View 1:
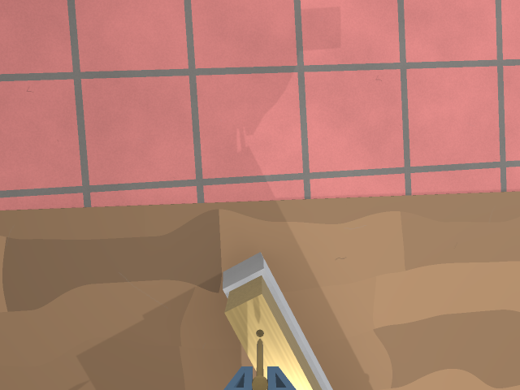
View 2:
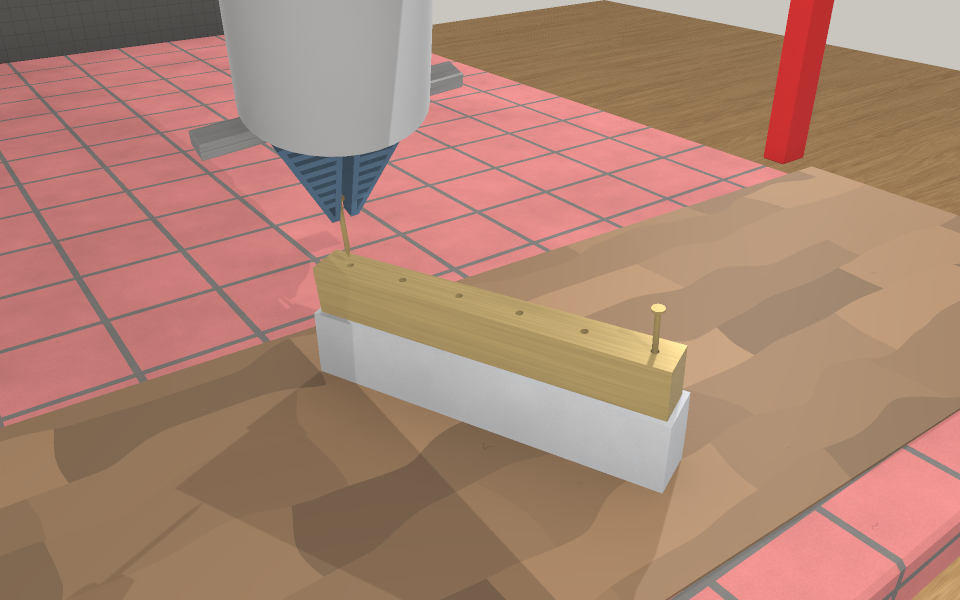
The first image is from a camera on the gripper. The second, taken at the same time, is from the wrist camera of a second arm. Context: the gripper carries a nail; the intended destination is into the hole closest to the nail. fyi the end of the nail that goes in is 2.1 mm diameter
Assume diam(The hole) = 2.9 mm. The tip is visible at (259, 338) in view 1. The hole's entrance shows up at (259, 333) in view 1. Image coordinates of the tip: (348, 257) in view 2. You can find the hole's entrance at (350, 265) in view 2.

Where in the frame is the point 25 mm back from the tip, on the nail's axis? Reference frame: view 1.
(259, 382)
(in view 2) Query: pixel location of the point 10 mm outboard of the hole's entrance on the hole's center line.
(346, 243)
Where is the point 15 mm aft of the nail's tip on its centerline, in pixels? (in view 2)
(342, 223)
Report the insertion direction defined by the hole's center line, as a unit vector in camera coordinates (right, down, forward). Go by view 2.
[0.06, 0.82, 0.57]
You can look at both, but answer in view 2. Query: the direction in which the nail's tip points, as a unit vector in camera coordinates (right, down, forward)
[0.06, 0.82, 0.57]
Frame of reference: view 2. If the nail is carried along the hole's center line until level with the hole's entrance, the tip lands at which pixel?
(350, 265)
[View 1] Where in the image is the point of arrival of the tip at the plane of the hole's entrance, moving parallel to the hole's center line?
(259, 333)
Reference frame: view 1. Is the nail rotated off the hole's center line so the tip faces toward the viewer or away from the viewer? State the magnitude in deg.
0°
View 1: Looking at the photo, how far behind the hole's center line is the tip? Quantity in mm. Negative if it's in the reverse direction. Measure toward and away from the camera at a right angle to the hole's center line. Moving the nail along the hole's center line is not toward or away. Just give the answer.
0.0
